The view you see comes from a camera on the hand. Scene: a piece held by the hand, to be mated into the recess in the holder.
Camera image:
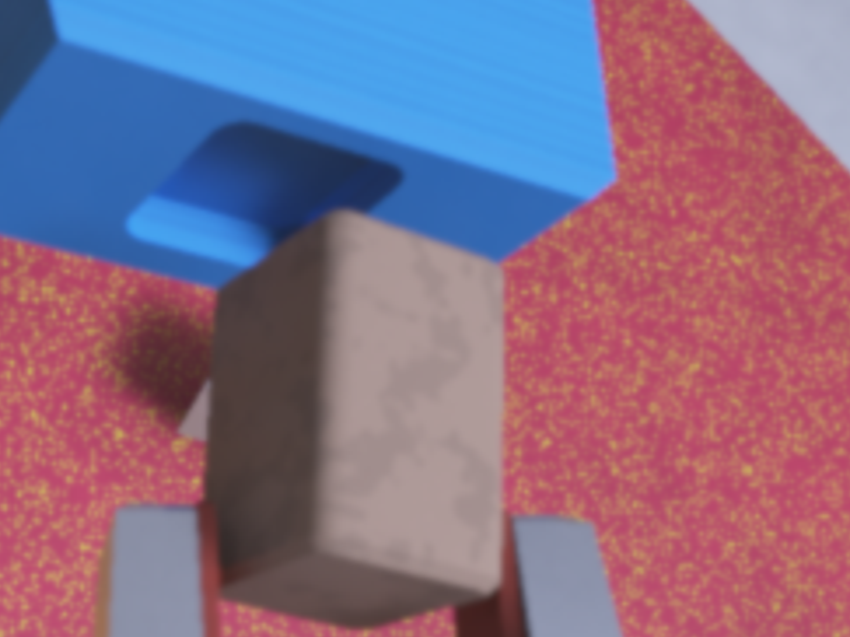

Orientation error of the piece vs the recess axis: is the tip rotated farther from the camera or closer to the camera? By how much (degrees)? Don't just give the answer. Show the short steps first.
Tip at (355, 274)
20 mm back along its center line: (345, 531)
If it were straight, that would be at (374, 525)
The difference has a component of 5.0 px farther from the camera
At about 5.23 px/mm, that's 5.0 / 5.23 = 1.0 mm
Its rear end leans asin(1.0 / 20) = 3° that way, so its tip points closer to the camera
Answer: 3° closer
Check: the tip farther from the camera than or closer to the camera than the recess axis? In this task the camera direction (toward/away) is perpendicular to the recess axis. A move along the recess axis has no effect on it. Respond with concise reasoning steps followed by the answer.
Tip at (355, 274), recess at (261, 202)
Gap along the axis ≈ 8.3 mm
Pushed straight in, it lands at (348, 178)
Its miss has a component of 12.8 px closer to the camera
Scale that way ≈ 7.38 px/mm
Offset = 12.8 / 7.38 = 1.7 mm
Answer: closer
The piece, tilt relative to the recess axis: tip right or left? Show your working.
Tip at (355, 274)
20 mm back along its center line: (345, 531)
If it were straight, that would be at (374, 525)
The difference has a component of 28.6 px left
At about 14.73 px/mm, that's 28.6 / 14.73 = 1.9 mm
Its rear end leans asin(1.9 / 20) = 5° that way, so its tip points right
Answer: right
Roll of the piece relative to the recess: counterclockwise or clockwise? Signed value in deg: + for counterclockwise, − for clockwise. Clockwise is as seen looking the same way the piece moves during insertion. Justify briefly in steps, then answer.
Across its tip, its midline runs from (275, 248) to (432, 300)
Matched to the recess, that would run from (274, 248) to (433, 299)
So it's rolled about 1° clockwise
Answer: -1
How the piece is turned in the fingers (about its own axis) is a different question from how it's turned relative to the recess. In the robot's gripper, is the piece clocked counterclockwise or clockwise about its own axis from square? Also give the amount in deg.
22° clockwise
